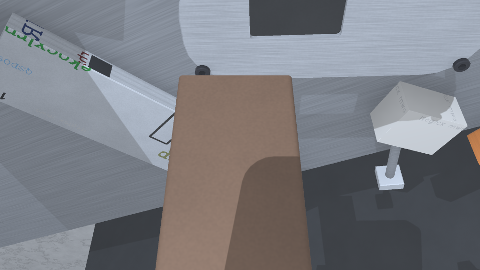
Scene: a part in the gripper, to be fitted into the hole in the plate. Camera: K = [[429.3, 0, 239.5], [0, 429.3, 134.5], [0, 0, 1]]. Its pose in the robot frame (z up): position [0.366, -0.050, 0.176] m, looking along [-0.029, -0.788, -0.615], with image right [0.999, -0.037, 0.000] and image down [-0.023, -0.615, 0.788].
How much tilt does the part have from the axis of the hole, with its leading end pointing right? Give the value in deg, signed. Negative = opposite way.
0.0

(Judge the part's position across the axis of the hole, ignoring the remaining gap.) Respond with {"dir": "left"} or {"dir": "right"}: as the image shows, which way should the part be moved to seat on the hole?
{"dir": "right"}

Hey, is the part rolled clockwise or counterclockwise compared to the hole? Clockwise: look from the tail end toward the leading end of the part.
clockwise

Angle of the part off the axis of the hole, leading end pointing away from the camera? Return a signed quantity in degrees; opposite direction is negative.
0.0

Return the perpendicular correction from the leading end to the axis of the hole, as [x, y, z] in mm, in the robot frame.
[20.0, 3.9, 0.0]

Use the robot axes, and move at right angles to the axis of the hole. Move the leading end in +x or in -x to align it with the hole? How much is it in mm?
+x, 20.0 mm

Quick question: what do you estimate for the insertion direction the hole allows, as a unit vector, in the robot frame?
[0.00, 0.00, -1.00]

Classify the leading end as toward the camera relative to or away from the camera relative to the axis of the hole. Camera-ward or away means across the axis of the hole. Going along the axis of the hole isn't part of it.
away

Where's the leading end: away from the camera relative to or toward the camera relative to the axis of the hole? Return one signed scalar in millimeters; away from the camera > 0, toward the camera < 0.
2.7
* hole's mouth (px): (297, 15)
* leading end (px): (235, 98)
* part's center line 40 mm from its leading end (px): (234, 226)
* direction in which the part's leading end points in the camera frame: [0.00, -0.79, 0.62]
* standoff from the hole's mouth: 32.6 mm
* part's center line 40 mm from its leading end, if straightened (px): (234, 226)
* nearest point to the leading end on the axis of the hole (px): (306, 87)
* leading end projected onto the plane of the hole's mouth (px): (236, 26)
